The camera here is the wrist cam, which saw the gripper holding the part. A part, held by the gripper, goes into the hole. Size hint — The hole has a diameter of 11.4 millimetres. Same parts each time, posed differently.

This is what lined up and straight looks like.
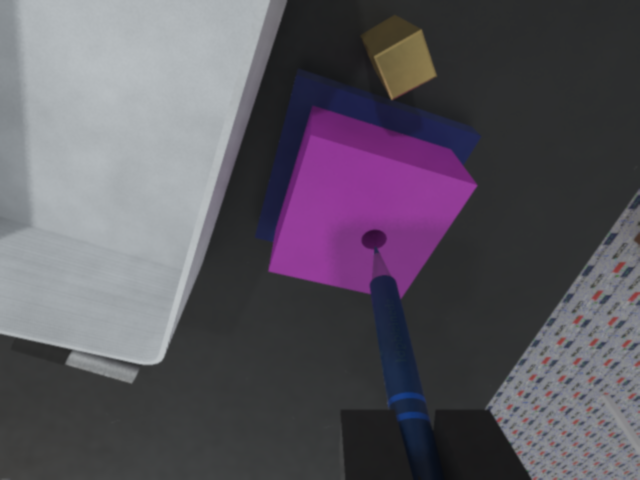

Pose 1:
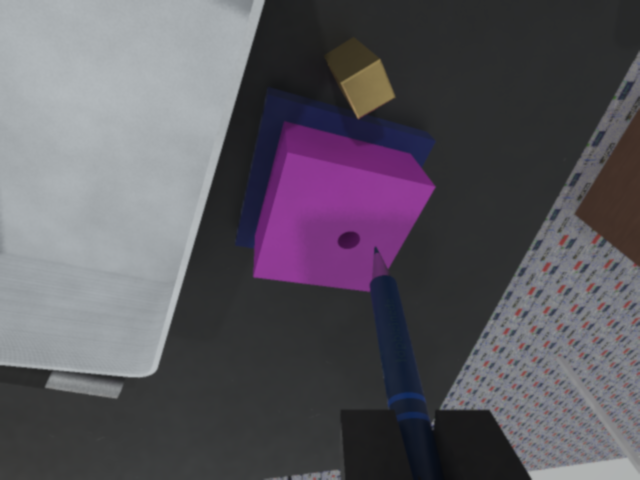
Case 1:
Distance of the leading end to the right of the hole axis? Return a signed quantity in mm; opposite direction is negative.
10.6
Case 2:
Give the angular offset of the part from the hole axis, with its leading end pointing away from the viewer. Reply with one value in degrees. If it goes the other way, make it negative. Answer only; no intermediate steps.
3
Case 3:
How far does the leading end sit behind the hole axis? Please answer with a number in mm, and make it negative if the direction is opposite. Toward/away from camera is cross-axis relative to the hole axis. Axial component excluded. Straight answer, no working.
-7.8
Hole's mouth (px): (348, 240)
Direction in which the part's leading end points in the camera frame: [0.00, -0.59, 0.81]
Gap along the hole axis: 18.3 mm

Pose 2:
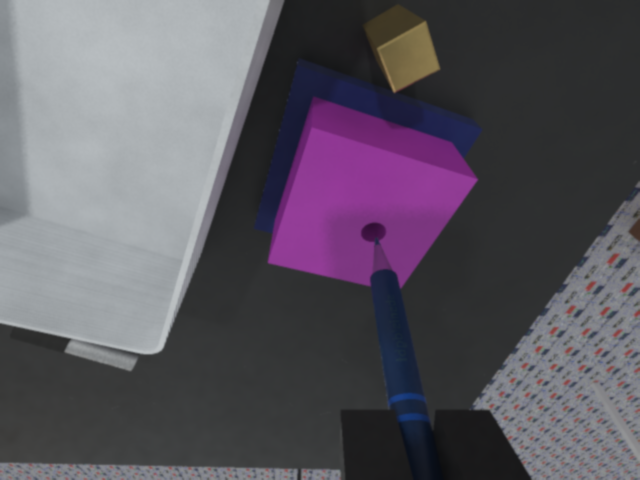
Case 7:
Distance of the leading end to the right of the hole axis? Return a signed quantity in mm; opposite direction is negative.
0.7
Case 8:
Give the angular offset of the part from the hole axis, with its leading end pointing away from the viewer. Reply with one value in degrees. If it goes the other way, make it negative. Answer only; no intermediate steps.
-2
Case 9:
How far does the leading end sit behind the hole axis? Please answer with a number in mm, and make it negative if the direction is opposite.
-3.0
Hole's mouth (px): (373, 232)
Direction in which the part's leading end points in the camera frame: [0.00, -0.65, 0.76]
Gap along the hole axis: 7.5 mm

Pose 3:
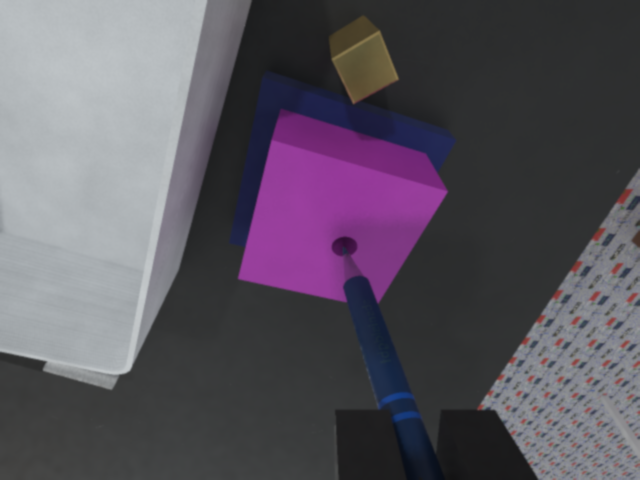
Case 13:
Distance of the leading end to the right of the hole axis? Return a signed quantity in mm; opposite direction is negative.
-0.4
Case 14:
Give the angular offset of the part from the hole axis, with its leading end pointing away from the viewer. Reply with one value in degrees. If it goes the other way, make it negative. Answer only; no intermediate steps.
-1
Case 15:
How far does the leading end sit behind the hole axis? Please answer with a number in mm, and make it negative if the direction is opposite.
-0.2
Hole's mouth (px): (344, 246)
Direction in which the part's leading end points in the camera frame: [-0.17, -0.59, 0.79]
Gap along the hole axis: 0.9 mm

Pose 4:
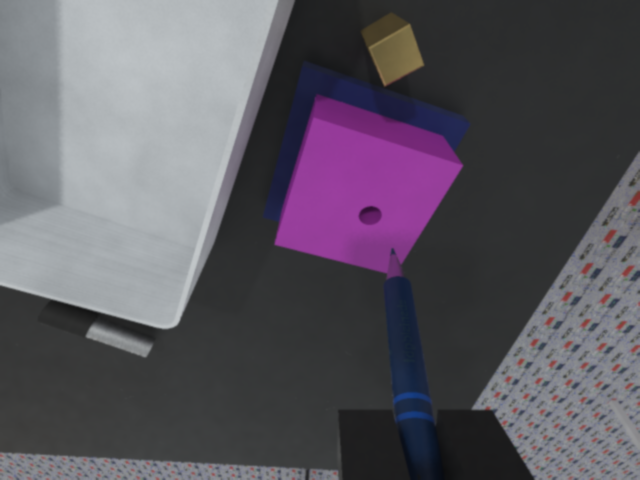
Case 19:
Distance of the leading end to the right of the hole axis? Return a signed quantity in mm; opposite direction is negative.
7.2
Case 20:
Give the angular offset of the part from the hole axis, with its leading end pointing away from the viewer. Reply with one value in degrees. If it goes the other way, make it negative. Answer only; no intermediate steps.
1
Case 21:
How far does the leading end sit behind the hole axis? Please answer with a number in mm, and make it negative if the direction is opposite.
1.9
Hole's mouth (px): (370, 215)
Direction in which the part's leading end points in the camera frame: [0.09, -0.58, 0.81]
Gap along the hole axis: 24.6 mm

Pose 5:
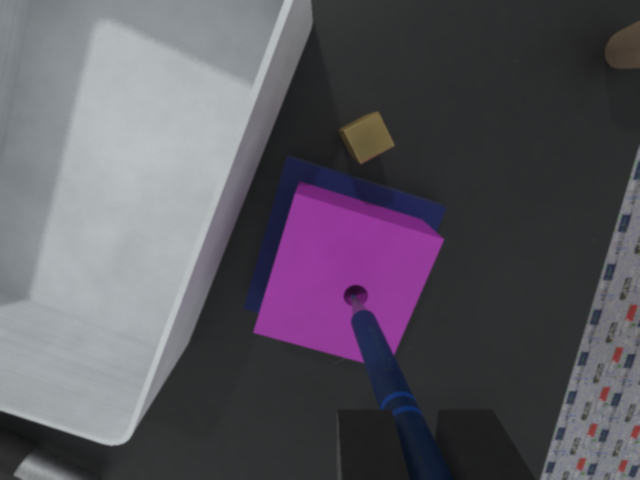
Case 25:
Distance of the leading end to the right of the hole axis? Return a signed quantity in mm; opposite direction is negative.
-1.3
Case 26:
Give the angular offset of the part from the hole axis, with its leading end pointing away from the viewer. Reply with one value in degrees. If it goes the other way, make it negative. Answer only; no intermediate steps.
-1
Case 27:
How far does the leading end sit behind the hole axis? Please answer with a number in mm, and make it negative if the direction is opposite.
-0.8
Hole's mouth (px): (355, 296)
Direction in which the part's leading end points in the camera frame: [-0.10, -0.27, 0.96]
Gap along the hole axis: 0.2 mm
